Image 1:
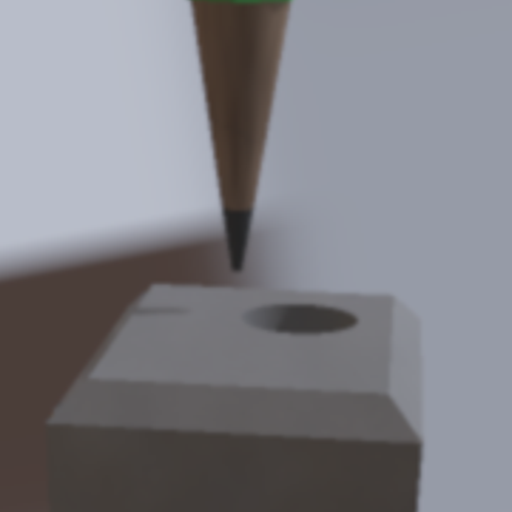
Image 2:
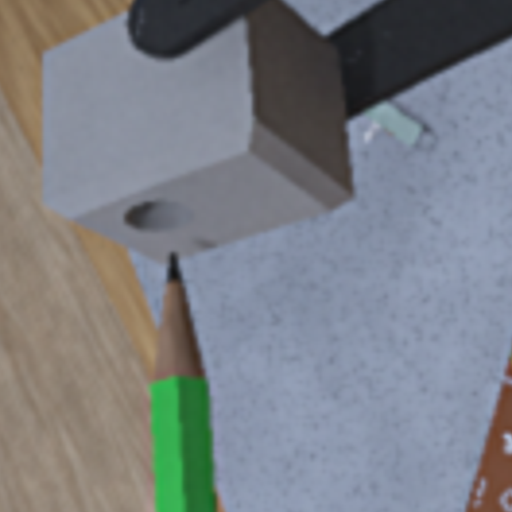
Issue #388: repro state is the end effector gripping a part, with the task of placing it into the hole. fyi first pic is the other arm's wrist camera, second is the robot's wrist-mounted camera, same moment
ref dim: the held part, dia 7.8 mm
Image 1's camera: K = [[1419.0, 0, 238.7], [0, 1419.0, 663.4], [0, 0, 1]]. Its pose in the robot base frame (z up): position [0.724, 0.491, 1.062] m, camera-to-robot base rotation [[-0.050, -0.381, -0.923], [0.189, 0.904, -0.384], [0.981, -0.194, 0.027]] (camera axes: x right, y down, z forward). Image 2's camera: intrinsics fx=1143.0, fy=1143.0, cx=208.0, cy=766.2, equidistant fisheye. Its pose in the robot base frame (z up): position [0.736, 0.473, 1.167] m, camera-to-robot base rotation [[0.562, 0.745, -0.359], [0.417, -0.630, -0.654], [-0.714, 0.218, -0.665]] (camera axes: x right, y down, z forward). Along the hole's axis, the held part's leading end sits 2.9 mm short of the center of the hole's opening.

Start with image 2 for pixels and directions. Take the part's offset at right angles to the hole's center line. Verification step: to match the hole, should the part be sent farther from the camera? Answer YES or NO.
NO
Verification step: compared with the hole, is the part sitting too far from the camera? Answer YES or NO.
YES
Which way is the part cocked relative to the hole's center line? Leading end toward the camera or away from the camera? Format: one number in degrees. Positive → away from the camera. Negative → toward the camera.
0
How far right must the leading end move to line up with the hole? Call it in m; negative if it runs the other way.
-0.002
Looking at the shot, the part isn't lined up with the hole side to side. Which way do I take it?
Left
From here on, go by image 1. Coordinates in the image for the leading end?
(236, 270)
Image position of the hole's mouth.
(299, 318)
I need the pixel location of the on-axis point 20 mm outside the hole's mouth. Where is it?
(311, 12)
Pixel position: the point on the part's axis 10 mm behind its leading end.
(238, 123)
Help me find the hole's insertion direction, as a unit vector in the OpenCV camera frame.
[-0.02, 0.88, 0.47]
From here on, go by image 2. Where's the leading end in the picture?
(173, 253)
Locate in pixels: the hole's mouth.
(158, 216)
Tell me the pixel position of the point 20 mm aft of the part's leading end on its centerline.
(181, 404)
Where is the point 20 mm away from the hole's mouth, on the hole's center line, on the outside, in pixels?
(165, 369)
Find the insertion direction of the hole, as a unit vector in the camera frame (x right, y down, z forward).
[-0.05, -1.00, -0.01]
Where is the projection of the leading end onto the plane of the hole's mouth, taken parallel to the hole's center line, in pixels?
(172, 232)
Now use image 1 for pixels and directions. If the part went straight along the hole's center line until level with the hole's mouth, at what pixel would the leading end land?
(236, 310)
